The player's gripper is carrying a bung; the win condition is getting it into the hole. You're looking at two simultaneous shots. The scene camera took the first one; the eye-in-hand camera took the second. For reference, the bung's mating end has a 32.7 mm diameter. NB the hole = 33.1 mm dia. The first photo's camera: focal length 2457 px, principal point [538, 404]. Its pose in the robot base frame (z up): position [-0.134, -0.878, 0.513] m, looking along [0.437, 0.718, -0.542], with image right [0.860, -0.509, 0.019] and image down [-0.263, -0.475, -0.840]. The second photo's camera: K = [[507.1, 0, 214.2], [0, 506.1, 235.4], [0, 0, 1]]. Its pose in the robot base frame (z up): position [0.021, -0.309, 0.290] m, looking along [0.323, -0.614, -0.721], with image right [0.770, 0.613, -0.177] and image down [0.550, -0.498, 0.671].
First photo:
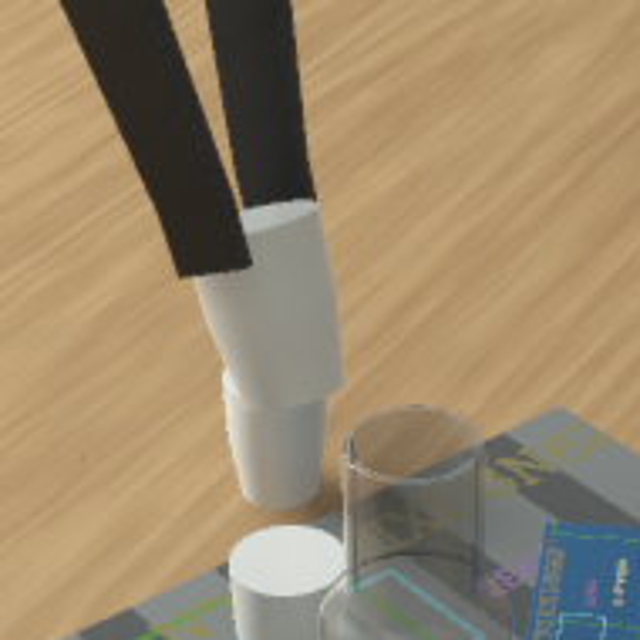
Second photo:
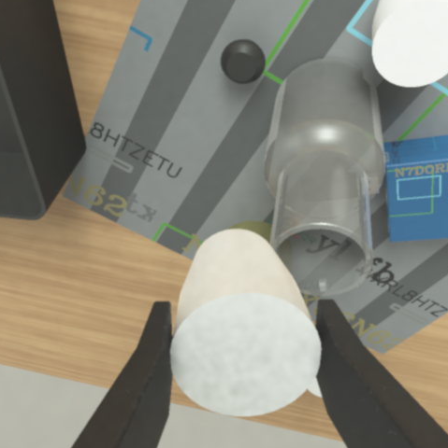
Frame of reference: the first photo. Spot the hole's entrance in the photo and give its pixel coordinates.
[413, 443]
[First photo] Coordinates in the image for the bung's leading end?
[294, 394]
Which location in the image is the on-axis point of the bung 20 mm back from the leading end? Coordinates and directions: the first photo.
[274, 317]
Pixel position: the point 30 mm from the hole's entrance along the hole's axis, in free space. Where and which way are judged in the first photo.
[412, 345]
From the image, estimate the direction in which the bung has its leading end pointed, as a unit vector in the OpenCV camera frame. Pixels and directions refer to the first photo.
[0.22, 0.94, 0.26]
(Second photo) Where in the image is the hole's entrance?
[319, 262]
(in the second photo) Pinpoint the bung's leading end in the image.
[235, 267]
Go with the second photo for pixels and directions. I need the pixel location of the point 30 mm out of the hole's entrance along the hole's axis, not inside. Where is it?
[316, 327]
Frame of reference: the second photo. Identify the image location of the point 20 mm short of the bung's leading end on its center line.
[238, 301]
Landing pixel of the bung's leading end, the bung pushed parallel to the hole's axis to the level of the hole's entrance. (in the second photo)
[246, 212]
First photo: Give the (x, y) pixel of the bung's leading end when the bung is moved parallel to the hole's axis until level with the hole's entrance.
[298, 482]
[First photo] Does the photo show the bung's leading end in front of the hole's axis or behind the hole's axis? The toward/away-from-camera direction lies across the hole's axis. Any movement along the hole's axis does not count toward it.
In front
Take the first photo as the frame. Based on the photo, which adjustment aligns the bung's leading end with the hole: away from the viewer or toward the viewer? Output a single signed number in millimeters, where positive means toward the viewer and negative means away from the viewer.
-16.6
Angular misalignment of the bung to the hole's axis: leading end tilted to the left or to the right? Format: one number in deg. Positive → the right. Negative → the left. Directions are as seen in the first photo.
+12
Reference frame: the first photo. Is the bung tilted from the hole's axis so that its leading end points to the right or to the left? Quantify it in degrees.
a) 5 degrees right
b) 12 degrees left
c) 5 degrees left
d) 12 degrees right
d
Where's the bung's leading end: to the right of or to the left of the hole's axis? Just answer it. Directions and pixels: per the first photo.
Left
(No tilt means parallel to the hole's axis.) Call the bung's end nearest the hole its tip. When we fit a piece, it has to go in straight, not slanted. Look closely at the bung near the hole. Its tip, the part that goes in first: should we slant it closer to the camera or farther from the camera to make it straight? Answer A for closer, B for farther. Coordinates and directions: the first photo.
B
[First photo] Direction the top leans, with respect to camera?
Away from the camera.
